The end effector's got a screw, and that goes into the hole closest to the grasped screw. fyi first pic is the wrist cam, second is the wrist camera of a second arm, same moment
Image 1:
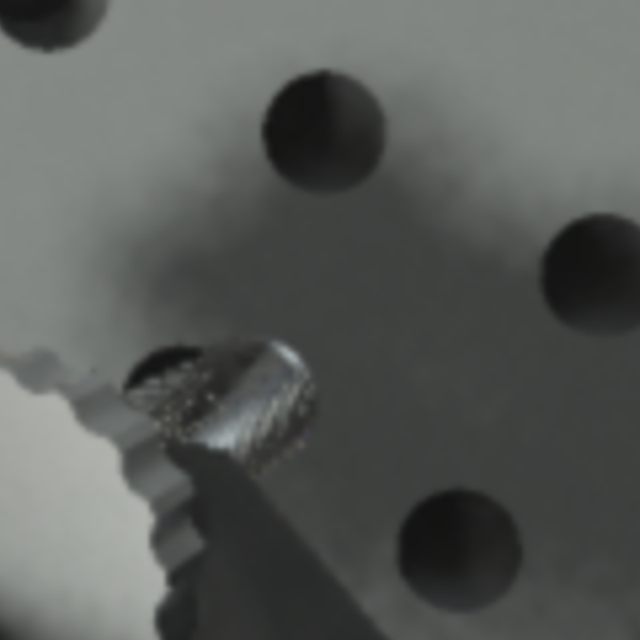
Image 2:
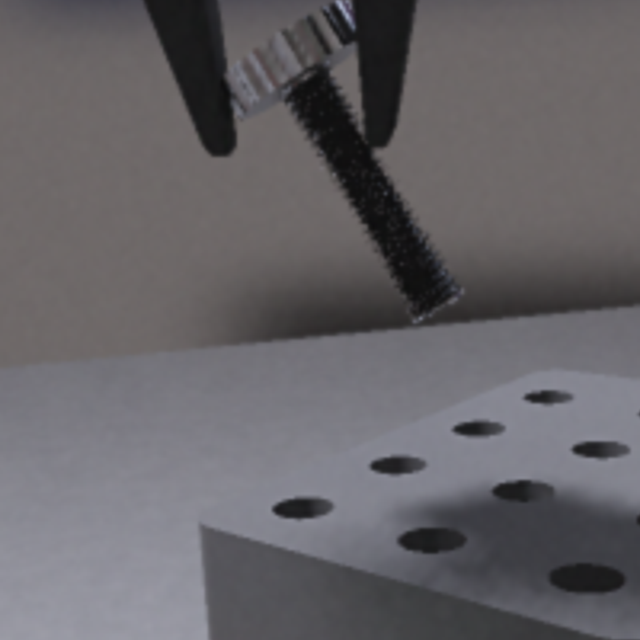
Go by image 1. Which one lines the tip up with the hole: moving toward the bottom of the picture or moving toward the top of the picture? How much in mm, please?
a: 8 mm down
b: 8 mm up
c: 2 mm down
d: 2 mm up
a

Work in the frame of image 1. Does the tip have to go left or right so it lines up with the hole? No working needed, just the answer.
left
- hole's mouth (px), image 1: (181, 407)
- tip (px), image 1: (257, 397)
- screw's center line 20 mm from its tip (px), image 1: (132, 472)
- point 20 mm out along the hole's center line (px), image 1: (222, 481)
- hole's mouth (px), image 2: (431, 539)
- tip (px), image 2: (438, 307)
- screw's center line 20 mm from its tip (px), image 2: (359, 174)
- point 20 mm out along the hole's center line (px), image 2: (426, 392)
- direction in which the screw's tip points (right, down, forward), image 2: [0.52, 0.85, 0.10]
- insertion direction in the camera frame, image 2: [0.07, 0.96, 0.27]
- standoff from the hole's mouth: 29 mm
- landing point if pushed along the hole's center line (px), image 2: (445, 519)
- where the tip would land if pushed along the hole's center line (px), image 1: (191, 301)
